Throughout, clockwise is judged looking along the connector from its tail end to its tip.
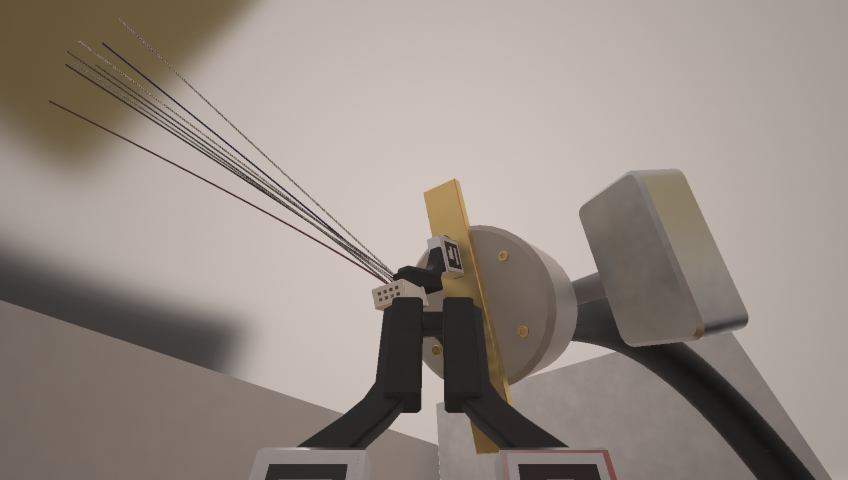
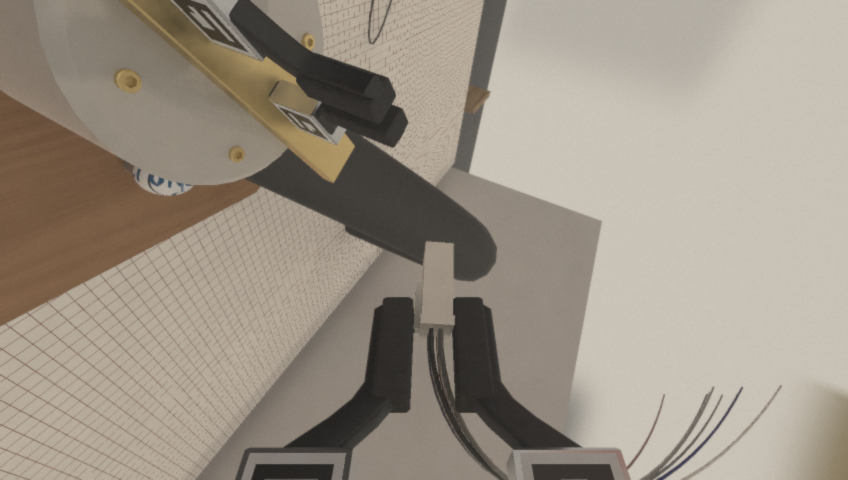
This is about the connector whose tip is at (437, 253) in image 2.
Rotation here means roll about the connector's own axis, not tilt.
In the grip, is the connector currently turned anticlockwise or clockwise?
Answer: clockwise
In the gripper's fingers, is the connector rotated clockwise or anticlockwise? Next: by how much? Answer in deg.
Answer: 5 degrees clockwise
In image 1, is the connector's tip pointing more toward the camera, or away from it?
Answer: toward
